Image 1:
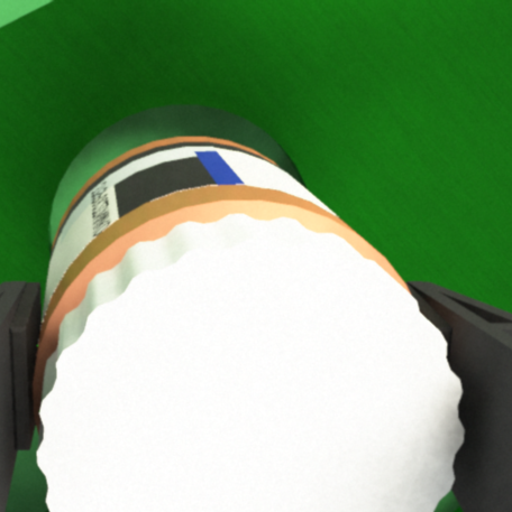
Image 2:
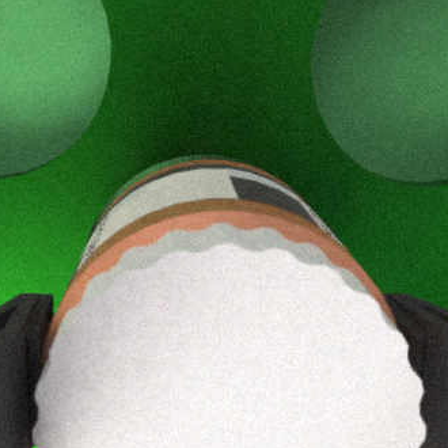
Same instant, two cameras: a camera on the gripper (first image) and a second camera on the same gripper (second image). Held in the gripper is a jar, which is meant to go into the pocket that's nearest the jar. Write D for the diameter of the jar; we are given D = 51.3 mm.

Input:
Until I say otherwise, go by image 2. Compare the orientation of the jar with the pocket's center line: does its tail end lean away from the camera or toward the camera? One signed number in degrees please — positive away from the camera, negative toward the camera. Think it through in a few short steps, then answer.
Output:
If it were straight, the jar would be seen about 16° from end-on
It's seen about 16° from end-on
Its tail end leans 16 - 16 = 0°
=> 0
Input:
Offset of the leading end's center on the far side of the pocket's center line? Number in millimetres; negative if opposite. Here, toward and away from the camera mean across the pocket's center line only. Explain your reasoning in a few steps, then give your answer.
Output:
Image 2: leading end at [206, 283], pocket at [202, 275]
Image 1: leading end at [187, 272], pocket at [181, 239]
Let g be the gap along the axis, d the offset away from image 2's camera, and s the offset to the right in image 2
s ≈ 0.5 mm
In image 2 it looks 1.9 mm out along the axis: 0.27 g + 0.96 d - 0.01 s = 1.9
In image 1 it looks 6.2 mm out along the axis: 0.26 g - 0.96 d - 0.06 s = 6.2
Solving: g = 15.3 mm, d = -2.3 mm
=> -2.3
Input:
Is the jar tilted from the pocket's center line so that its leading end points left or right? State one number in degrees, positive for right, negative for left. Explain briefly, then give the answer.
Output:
Leading end at [206, 283]
50 mm back along its center line: [218, 374]
If it were straight, that would be at [227, 376]
The difference has a component of 8.4 px left
At about 6.79 px/mm, that's 8.4 / 6.79 = 1.2 mm
Its tail end leans asin(1.2 / 50) = 1° that way, so its leading end points right
=> 1
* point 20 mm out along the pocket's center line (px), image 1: [189, 266]
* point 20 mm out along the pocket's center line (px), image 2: [207, 301]
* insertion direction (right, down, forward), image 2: [0.02, -0.31, 0.95]
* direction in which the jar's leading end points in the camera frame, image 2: [0.05, -0.30, 0.95]
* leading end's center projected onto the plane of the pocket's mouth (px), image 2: [202, 265]
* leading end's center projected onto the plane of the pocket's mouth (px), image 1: [181, 251]
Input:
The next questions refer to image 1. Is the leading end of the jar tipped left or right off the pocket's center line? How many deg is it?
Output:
1° left
